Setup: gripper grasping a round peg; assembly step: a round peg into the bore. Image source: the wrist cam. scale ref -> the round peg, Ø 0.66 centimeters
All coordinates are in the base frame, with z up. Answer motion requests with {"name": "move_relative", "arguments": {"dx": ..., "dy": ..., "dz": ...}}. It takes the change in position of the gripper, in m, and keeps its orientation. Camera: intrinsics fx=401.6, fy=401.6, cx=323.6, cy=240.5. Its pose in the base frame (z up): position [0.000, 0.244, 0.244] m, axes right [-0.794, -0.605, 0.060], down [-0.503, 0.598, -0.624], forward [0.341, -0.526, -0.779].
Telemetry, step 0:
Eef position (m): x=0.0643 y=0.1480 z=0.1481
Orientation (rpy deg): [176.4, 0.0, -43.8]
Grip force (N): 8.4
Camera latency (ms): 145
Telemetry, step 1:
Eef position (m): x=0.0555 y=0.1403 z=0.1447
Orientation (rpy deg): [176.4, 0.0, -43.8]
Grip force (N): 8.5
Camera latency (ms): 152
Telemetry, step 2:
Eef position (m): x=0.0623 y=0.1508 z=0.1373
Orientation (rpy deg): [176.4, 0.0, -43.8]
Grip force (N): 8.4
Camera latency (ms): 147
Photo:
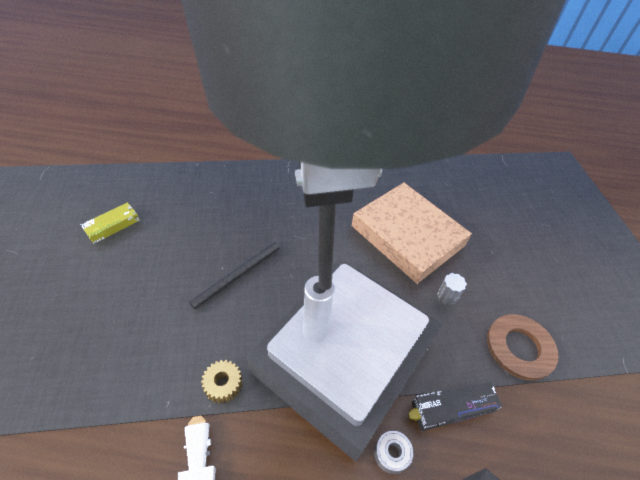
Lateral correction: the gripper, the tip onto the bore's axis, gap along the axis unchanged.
{"name": "move_relative", "arguments": {"dx": 0.0017, "dy": 0.0018, "dz": 0.0000}}

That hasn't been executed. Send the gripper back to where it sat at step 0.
{"name": "move_relative", "arguments": {"dx": 0.0020, "dy": -0.0028, "dz": 0.0108}}
